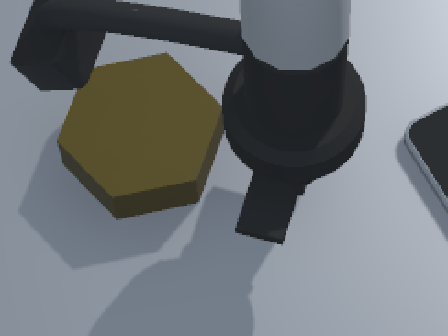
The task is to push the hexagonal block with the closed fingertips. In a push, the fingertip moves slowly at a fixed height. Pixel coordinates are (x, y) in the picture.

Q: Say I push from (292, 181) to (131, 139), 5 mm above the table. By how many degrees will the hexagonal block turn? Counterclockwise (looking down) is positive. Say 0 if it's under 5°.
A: 0
